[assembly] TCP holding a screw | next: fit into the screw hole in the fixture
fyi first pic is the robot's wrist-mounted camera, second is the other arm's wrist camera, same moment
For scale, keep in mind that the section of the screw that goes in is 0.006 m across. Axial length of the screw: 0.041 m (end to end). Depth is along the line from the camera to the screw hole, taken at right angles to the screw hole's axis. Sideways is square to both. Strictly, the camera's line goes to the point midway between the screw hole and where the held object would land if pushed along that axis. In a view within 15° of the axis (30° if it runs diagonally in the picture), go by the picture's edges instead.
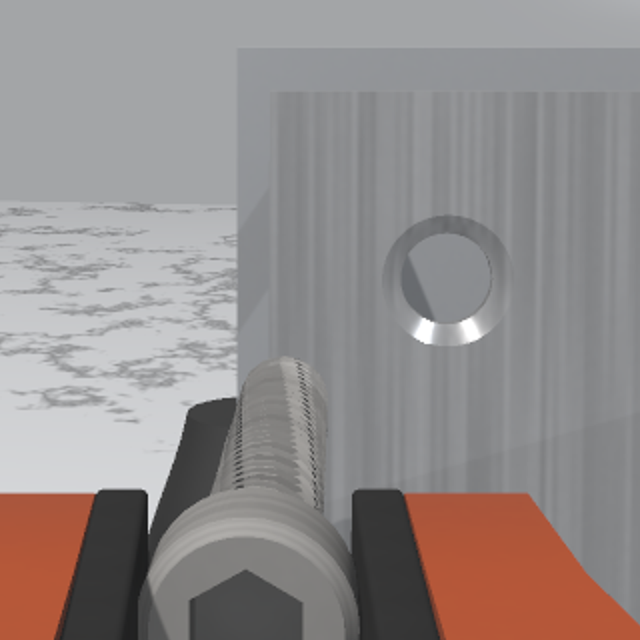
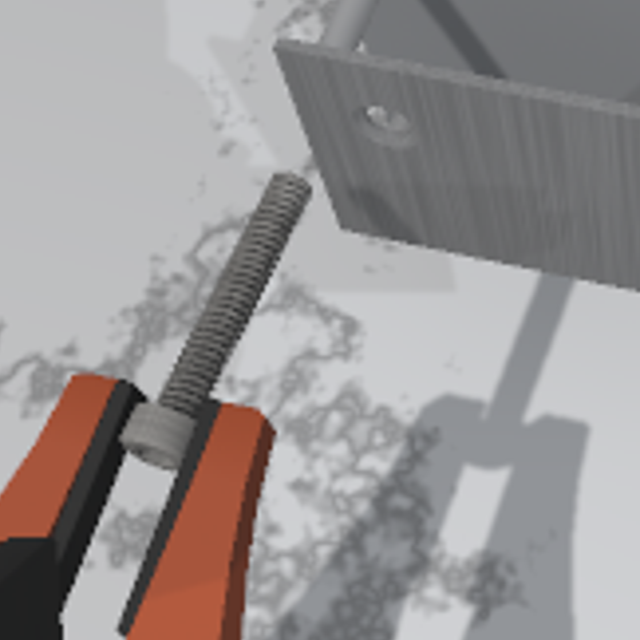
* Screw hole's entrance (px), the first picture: [448, 280]
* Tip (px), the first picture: [284, 398]
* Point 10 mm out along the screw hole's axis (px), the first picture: [465, 305]
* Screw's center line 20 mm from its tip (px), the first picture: [270, 483]
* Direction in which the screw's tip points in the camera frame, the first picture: [0.06, -0.06, 1.00]
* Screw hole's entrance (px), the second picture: [385, 127]
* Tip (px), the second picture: [293, 182]
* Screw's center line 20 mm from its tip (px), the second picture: [229, 308]
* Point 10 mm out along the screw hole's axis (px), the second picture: [360, 188]
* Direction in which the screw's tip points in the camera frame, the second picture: [0.27, -0.81, 0.52]
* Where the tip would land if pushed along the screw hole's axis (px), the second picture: [313, 139]
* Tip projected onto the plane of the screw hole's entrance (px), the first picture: [283, 374]

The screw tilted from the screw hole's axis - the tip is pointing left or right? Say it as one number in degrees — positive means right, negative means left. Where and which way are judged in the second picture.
2

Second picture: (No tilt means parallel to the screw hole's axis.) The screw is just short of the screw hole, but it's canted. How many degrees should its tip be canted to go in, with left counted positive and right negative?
+2°

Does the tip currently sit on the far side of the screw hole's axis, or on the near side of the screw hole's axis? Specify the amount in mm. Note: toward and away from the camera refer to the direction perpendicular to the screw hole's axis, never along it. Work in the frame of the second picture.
10.9 mm to the far side

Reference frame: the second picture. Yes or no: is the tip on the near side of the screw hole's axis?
No

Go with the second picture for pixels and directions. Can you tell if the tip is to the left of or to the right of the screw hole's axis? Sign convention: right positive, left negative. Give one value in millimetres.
-8.2

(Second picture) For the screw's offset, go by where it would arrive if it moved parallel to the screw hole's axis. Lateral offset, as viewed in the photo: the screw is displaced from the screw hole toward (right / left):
Left

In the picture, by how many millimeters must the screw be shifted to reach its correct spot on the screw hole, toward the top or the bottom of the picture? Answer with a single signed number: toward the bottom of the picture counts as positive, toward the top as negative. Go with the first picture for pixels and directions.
-6.8 mm

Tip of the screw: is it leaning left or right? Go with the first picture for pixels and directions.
Right.

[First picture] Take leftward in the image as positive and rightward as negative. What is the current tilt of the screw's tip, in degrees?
-3°
